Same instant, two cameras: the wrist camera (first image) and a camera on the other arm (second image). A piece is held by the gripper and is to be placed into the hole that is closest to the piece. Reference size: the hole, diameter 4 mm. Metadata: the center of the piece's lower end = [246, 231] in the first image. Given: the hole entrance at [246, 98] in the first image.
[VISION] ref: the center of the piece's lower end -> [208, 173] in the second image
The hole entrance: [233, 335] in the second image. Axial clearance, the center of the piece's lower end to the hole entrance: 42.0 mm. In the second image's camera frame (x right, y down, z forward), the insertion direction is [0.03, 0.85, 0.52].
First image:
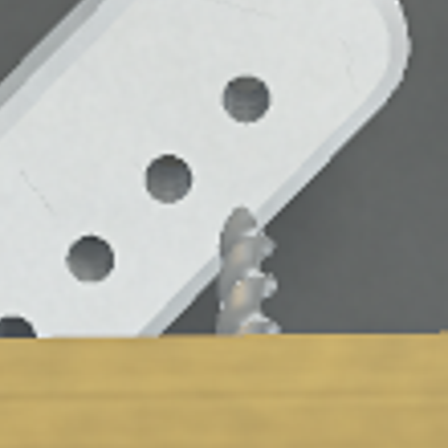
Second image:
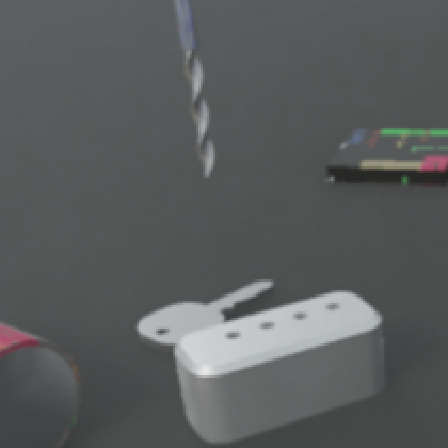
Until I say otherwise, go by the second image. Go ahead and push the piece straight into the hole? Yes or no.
Yes. It's lined up and straight, so slide it straight in.
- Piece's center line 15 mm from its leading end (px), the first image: [247, 297]
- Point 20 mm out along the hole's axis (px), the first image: [246, 154]
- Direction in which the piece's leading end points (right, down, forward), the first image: [-0.02, -0.02, 1.00]
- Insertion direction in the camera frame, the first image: [-0.02, -0.01, 1.00]
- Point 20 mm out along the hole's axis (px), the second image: [222, 261]
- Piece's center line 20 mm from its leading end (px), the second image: [195, 86]
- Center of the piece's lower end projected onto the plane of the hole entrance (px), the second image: [233, 335]
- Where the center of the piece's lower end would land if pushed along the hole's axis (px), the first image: [246, 99]

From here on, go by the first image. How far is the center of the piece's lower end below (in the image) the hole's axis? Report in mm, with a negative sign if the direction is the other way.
0

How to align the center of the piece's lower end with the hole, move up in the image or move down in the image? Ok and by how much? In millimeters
0 mm
